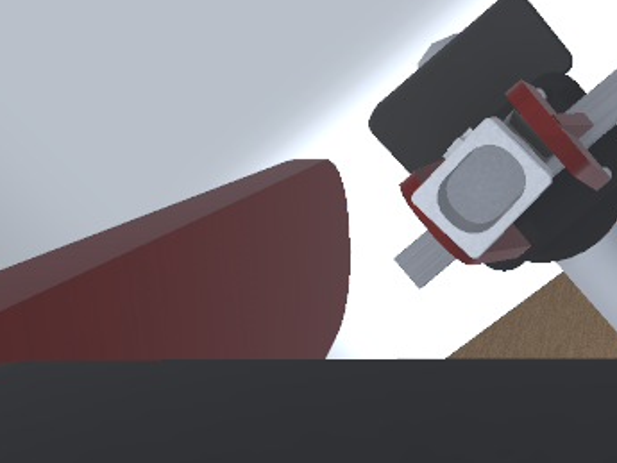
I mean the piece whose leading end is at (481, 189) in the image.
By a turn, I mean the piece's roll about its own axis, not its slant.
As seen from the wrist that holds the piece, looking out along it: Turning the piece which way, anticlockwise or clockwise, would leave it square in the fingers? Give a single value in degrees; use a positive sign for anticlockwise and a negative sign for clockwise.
6
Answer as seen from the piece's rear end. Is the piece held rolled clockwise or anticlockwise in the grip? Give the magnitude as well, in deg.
Clockwise, 6°
